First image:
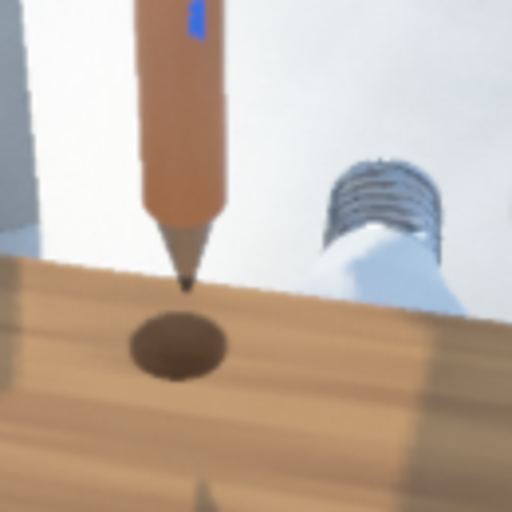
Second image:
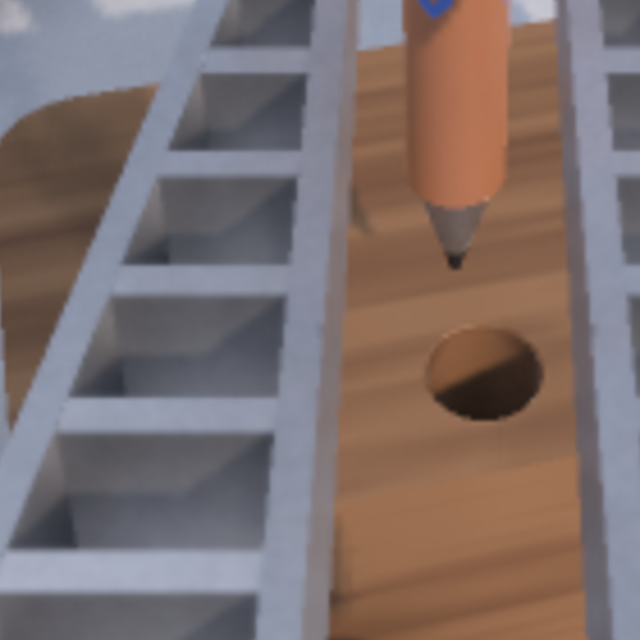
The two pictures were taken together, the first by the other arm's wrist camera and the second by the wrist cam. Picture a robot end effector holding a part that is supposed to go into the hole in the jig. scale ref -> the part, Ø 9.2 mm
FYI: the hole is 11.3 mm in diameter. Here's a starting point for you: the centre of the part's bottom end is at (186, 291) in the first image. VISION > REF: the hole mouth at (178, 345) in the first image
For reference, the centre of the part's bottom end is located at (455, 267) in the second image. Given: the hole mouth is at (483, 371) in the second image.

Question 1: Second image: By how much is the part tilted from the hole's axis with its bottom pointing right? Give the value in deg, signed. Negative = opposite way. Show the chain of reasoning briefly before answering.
Bottom at (455, 267)
20 mm back along its center line: (455, 113)
If it were straight, that would be at (455, 113)
The difference has a component of 0.0 px left
At about 11.14 px/mm, that's 0.0 / 11.14 = 0.0 mm
Its tail end leans asin(0.0 / 20) = 0° that way
Answer: 0
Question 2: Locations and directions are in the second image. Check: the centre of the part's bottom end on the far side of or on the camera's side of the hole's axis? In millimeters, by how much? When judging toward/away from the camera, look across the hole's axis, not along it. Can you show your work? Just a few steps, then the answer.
The second image: bottom at (455, 267), hole at (483, 371)
The first image: bottom at (186, 291), hole at (178, 345)
Let g be the gap along the axis, d the offset away from the second image's camera, and s the offset to the right in the second image
s ≈ -2.8 mm
In the second image it looks 9.4 mm out along the axis: 0.63 g + 0.78 d + 0.01 s = 9.4
In the first image it looks 5.8 mm out along the axis: 0.73 g - 0.6 d + 0.33 s = 5.8
Solving: g = 11.5 mm, d = 2.8 mm
Answer: Far side, 2.8 mm
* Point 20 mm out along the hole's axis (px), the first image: (174, 210)
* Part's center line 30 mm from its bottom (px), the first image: (180, 64)
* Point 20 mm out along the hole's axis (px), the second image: (485, 227)
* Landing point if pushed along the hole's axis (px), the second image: (455, 347)
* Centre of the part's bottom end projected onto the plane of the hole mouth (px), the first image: (189, 368)
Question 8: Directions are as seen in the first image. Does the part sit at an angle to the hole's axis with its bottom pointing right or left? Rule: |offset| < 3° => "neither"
neither
